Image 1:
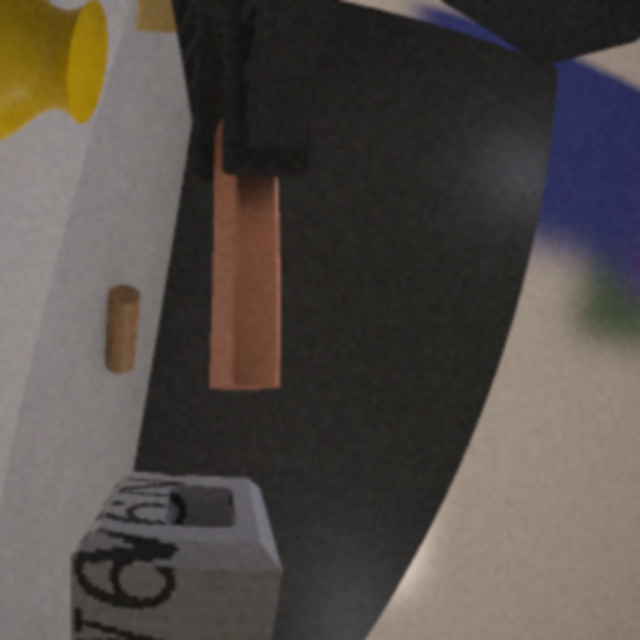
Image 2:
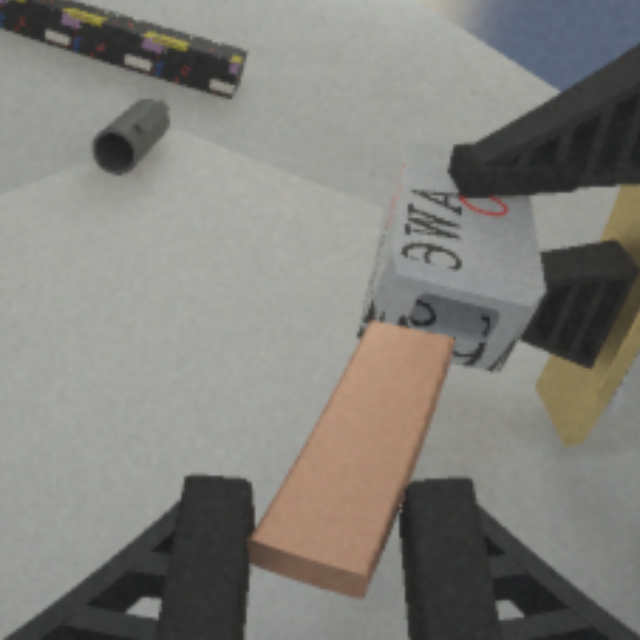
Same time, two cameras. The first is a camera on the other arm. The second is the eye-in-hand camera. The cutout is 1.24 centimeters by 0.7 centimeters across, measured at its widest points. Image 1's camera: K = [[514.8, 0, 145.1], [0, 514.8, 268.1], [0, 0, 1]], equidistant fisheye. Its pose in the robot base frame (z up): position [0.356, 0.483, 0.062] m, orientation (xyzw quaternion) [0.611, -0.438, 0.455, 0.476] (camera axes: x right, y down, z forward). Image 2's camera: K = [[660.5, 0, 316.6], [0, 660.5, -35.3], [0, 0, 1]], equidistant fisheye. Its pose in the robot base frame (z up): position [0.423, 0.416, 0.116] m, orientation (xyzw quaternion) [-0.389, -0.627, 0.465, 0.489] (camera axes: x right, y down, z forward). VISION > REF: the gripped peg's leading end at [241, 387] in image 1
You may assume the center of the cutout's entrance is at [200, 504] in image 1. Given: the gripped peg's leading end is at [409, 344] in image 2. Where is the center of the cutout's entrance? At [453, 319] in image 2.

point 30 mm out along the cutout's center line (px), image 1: [214, 213]
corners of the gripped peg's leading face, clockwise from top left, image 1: [207, 388], [230, 385], [281, 386], [250, 390]
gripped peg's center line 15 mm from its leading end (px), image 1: [244, 260]
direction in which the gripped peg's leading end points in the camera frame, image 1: [-0.06, 0.96, -0.26]
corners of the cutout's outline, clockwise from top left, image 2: [420, 291], [503, 311], [485, 344], [404, 325]
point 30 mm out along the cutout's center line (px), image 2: [443, 490]
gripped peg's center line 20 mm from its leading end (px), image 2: [358, 462]
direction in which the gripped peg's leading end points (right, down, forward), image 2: [0.36, -0.15, 0.92]
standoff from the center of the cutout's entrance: 11.7 mm
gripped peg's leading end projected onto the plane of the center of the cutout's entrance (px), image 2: [416, 288]
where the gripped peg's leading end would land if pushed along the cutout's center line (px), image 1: [235, 485]
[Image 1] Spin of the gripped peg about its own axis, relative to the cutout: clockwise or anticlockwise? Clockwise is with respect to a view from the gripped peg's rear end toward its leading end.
anticlockwise
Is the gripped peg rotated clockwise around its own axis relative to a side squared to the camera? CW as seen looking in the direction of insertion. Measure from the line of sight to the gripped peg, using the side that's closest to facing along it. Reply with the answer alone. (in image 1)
no
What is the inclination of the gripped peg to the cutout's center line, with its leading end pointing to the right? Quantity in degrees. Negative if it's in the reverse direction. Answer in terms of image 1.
1
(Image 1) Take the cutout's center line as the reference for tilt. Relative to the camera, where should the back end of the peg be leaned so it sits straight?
Toward the camera
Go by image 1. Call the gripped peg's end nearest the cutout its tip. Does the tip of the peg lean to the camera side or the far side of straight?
It leans to the camera side, by 10°.
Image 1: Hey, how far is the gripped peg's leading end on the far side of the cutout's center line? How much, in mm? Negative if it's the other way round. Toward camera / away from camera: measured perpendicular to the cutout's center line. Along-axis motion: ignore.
7.0
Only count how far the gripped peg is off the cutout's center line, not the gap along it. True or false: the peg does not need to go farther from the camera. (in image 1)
True
